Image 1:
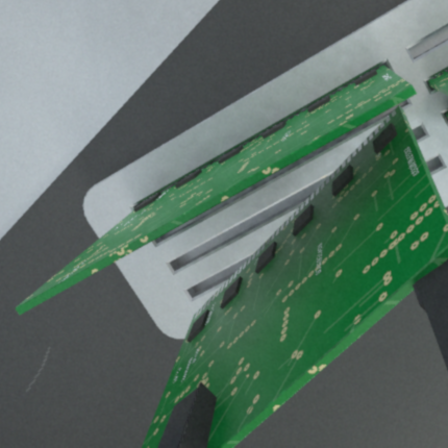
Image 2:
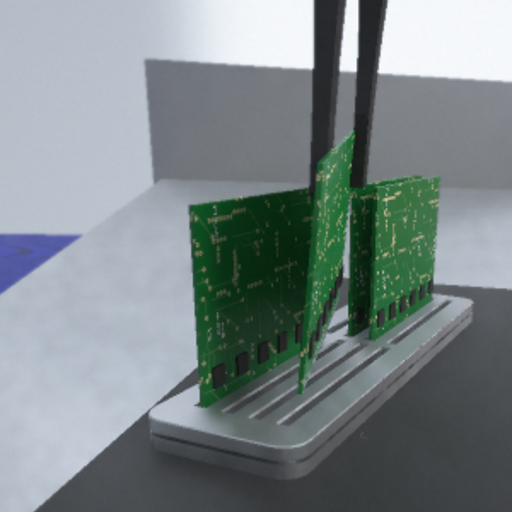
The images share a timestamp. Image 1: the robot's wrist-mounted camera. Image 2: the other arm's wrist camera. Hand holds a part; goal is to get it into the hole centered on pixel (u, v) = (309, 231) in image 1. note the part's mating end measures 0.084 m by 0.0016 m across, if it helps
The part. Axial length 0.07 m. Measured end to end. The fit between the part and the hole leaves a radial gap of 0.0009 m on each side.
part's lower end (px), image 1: (290, 220)
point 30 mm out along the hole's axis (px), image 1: (301, 272)
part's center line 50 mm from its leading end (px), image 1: (269, 340)
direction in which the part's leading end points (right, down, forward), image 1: [0.07, -0.34, 0.94]
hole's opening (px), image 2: (342, 380)
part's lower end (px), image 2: (320, 341)
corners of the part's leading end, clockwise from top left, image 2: (333, 303), (337, 304), (303, 392), (298, 391)
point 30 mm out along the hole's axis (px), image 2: (343, 299)
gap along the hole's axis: 13.3 mm
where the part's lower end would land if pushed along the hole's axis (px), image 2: (320, 375)
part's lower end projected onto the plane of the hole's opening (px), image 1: (294, 205)
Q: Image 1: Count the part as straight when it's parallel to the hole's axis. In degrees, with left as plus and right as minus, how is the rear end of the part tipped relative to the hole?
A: -2°
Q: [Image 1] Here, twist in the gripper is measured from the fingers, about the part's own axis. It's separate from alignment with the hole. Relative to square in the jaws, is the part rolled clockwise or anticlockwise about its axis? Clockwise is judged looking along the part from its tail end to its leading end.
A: anticlockwise
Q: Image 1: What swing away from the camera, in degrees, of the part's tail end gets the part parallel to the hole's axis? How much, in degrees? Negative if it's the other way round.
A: -8
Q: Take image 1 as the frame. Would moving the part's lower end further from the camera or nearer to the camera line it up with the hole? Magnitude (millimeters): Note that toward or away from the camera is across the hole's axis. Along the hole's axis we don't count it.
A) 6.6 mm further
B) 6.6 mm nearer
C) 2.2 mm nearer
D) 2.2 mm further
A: A
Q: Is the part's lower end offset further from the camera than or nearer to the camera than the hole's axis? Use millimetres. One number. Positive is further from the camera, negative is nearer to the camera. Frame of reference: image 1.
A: -6.6
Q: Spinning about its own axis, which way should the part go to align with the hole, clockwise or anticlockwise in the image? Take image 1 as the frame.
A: It should go clockwise.
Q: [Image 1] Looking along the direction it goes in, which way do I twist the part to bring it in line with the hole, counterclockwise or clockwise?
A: Twist it 18° clockwise.
